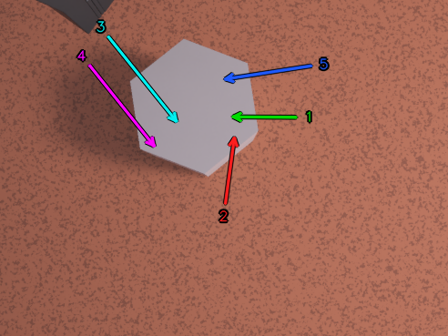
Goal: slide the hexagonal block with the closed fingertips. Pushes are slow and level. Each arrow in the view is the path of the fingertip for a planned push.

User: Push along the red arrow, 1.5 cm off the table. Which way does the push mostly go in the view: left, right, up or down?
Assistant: up

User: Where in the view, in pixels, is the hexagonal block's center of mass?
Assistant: (197, 113)

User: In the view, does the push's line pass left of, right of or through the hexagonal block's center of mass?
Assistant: Right of it

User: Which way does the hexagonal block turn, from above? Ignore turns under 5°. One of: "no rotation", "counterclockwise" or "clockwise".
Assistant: counterclockwise
